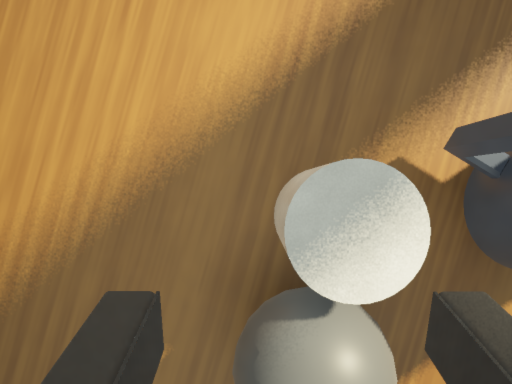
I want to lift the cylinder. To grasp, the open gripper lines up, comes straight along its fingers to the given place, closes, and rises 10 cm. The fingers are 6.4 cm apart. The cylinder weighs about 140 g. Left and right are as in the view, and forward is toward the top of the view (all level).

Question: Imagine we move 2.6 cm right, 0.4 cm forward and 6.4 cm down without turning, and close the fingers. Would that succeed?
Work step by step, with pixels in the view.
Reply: Open fingertips: (263, 255) and (418, 256)
Their height above the table: 5.0 cm
Way in: clear.
The fingers overlap it by 2.3 cm from their tips.
Width at the pads: 5.0 cm
Once gripped, the pads press on it about 15° from head-on.
Weight: about 140 g
Center of mass: (336, 222)
The pads can hold that.
Answer: Yes

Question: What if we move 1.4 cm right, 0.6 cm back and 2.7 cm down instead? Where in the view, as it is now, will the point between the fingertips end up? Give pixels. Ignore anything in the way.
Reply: (329, 309)

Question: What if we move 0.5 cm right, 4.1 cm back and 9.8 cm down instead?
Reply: (283, 331)

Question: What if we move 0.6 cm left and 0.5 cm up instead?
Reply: (273, 328)

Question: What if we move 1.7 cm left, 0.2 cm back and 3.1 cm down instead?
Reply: (232, 291)

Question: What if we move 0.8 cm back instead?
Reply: (295, 355)

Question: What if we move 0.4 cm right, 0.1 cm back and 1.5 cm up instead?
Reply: (324, 353)

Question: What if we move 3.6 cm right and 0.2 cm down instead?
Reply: (441, 318)
